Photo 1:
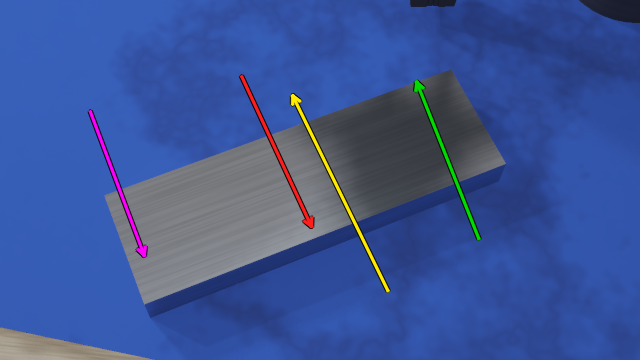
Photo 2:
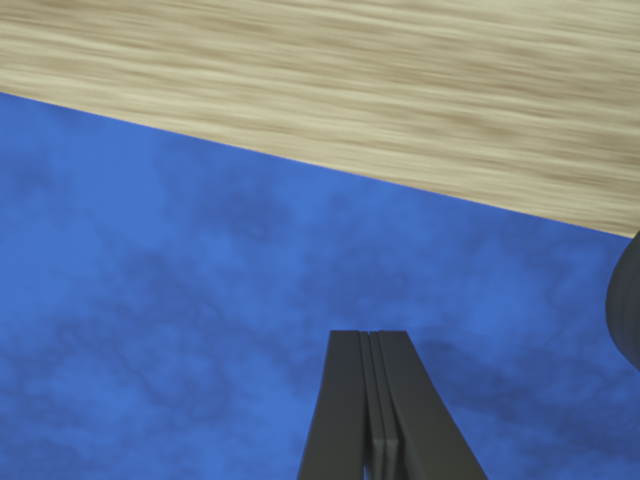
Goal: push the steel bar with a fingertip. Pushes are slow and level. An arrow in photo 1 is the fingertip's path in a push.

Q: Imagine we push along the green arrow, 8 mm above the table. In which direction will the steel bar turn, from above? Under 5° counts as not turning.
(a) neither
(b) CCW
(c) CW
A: b
